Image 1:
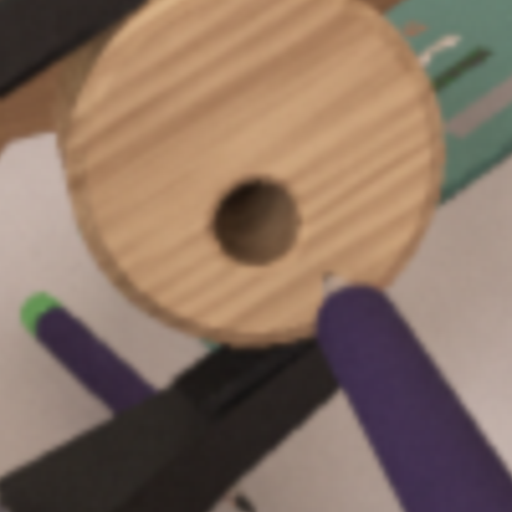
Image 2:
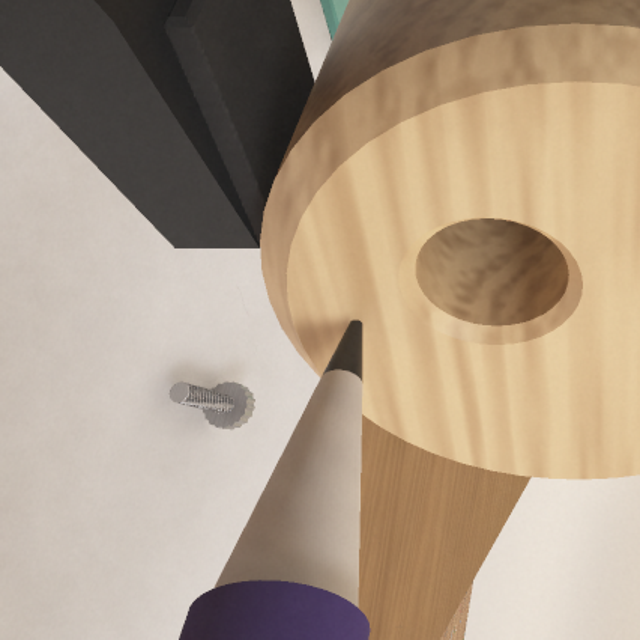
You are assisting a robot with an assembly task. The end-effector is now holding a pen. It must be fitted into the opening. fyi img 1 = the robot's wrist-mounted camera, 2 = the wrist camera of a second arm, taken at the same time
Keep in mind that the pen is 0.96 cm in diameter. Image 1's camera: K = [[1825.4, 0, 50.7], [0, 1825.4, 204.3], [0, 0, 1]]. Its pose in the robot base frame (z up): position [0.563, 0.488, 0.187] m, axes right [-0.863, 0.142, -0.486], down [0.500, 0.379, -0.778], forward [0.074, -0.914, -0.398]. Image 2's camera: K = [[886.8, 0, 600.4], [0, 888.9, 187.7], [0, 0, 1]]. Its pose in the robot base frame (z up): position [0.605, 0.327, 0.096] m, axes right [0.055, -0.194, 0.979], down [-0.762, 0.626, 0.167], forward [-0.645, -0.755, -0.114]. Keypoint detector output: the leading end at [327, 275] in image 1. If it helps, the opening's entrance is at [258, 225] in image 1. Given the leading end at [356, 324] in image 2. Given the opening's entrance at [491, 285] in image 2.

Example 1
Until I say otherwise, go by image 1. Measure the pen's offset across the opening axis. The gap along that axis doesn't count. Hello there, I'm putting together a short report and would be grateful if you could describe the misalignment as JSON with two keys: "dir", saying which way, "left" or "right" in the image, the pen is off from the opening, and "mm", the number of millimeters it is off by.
{"dir": "right", "mm": 9}
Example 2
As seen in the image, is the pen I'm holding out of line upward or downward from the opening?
downward
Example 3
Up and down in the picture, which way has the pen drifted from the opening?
Down
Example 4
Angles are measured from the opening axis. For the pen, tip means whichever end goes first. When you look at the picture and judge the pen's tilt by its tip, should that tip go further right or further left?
The tip should go further left.
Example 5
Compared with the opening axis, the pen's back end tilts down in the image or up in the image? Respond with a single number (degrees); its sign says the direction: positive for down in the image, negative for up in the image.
0
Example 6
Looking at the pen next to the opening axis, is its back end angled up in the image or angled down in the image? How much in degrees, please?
0 deg
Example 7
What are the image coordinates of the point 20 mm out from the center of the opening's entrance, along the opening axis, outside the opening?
[284, 264]
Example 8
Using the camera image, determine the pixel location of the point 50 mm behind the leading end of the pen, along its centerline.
[404, 404]
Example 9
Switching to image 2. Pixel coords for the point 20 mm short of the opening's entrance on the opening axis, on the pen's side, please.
[461, 556]
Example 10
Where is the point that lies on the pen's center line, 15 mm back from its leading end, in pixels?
[309, 508]
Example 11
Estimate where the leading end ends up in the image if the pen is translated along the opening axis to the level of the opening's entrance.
[356, 322]
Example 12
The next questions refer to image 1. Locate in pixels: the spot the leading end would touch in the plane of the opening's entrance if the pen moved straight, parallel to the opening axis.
[327, 275]
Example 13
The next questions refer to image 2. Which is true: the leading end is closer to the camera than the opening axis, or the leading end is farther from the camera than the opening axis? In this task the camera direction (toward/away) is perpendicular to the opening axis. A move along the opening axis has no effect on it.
Farther
